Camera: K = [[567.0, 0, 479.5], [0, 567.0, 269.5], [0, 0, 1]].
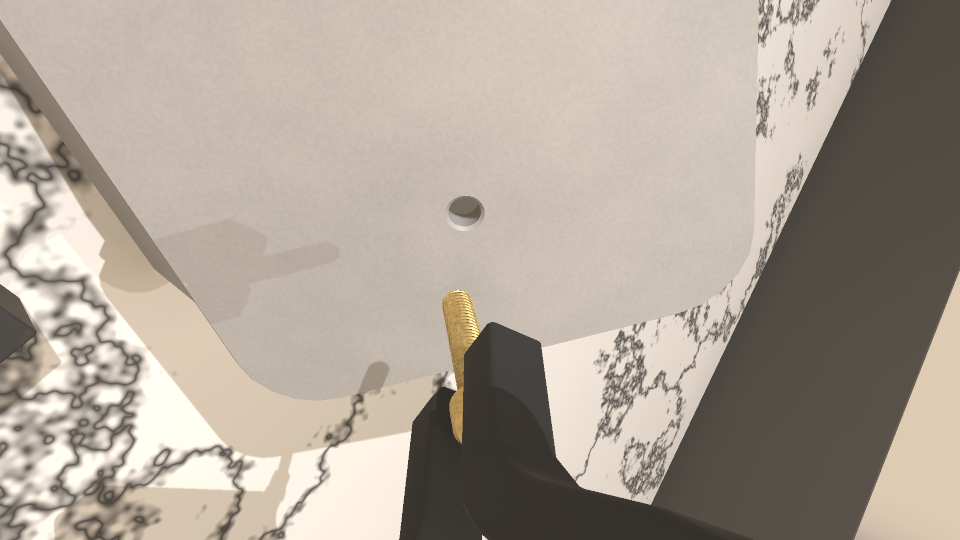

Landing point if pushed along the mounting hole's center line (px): [450, 218]
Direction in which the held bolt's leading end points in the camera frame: [-0.16, -0.51, 0.84]
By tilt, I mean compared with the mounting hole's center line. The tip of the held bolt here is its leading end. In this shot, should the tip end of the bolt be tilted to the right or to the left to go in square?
It should be tilted to the right.
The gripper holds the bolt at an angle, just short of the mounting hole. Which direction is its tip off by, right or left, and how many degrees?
Left, 5 degrees
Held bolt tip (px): [456, 302]
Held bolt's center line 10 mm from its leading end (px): [465, 341]
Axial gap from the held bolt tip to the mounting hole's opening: 28.1 mm
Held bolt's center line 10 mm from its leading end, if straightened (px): [460, 343]
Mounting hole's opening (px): [464, 213]
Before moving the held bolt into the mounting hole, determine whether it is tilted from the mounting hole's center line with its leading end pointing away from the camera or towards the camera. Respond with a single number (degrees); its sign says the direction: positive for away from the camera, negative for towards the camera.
2
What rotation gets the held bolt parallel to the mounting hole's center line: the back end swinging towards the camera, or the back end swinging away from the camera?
Away
